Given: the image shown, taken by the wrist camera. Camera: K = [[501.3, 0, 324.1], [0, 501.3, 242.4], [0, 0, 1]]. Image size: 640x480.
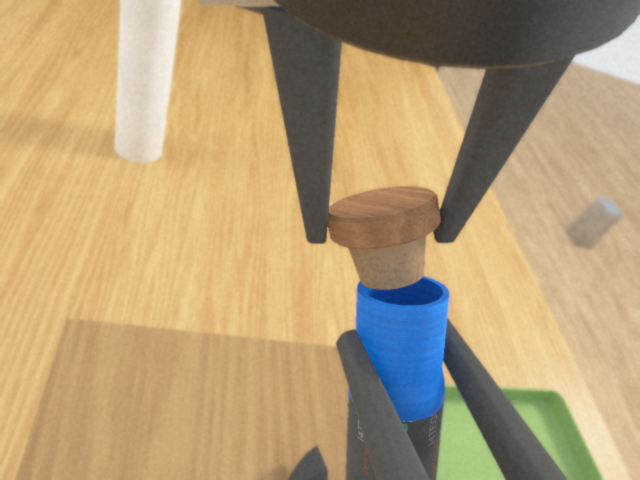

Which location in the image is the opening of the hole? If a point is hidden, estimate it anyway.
[402, 288]
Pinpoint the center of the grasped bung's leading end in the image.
[392, 275]
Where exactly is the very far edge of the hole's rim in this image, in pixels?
[403, 274]
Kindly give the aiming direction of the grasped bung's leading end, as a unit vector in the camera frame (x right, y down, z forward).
[0.19, 0.93, 0.32]
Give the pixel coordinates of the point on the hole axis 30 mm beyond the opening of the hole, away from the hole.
[408, 197]
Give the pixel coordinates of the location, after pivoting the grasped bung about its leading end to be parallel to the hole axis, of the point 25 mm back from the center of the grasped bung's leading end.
[396, 200]
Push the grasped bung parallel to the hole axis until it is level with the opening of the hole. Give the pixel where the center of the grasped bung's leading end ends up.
[391, 284]
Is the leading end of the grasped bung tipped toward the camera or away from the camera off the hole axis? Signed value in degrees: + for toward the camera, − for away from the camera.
-3
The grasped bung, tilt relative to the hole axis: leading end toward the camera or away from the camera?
away
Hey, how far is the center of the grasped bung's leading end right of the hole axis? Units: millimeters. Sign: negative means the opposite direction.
-3.6
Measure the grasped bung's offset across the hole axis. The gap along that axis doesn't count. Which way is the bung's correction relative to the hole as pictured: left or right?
Right
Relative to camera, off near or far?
Far
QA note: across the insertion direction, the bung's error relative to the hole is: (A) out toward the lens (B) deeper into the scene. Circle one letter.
B
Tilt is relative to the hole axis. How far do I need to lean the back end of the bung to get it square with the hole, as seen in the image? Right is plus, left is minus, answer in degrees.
11°
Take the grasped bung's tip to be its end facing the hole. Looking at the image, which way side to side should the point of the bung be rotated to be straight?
Left
